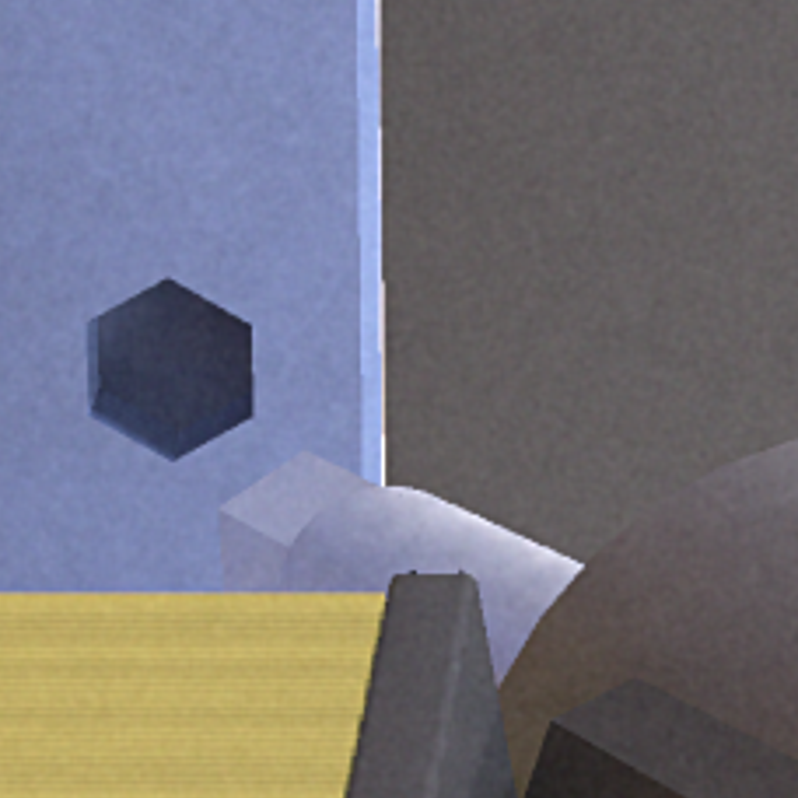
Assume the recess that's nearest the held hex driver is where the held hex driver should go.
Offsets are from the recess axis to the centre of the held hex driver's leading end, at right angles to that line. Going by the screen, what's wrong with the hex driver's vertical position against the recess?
It's low
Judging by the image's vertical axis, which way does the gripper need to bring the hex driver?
Up
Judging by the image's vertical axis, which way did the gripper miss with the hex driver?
Down
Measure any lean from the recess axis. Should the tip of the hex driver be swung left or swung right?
It should be swung right.
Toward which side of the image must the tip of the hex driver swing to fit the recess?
Right
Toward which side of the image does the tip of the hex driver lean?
Left
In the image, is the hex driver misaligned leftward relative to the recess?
No
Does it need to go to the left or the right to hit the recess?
left
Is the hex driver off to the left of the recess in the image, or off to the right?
It's off to the right.
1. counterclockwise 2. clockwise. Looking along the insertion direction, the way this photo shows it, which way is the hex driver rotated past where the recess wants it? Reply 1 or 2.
1
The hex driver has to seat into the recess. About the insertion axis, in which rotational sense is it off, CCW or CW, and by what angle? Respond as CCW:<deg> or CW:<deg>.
CCW:2
